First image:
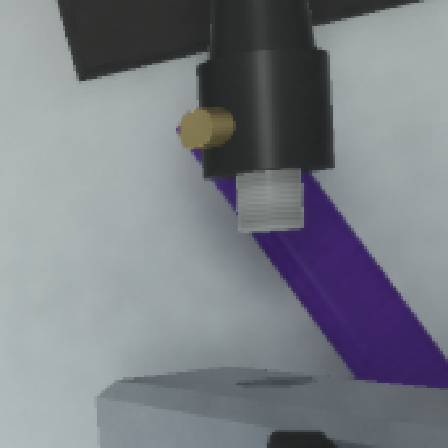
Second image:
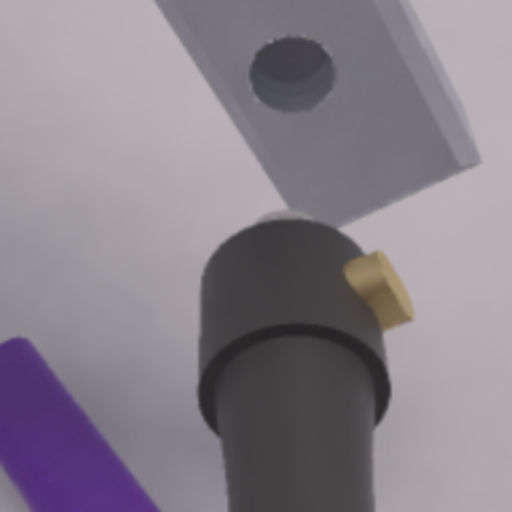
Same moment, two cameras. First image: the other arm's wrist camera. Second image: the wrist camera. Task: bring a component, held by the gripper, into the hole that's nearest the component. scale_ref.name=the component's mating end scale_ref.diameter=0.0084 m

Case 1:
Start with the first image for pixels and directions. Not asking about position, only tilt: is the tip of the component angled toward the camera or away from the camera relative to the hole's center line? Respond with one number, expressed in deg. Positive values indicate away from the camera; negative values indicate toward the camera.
-1

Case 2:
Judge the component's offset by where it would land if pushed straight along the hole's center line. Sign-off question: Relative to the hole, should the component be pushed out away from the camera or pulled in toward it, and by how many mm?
In toward the camera, 8.8 mm

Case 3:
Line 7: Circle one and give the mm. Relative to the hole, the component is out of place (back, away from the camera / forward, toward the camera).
Back, away from the camera, 8.8 mm

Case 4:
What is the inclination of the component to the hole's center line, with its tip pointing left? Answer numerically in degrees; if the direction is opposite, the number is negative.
0

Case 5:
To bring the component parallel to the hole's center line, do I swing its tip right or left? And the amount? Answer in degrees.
0°
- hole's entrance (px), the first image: (276, 381)
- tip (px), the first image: (271, 230)
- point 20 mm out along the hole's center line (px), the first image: (267, 223)
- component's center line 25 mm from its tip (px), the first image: (260, 40)
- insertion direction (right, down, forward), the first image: [0.08, 0.99, 0.06]
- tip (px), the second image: (284, 241)
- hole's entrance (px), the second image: (292, 76)
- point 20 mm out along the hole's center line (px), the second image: (302, 173)
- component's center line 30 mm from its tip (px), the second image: (298, 462)
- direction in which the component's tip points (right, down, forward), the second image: [-0.02, -0.61, 0.79]
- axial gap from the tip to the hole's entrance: 19.1 mm
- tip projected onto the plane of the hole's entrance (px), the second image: (277, 144)
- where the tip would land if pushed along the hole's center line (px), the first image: (279, 373)

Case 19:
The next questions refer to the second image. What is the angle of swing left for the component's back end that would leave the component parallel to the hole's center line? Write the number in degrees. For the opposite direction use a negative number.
0

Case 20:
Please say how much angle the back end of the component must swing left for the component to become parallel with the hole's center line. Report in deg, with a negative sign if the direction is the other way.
0
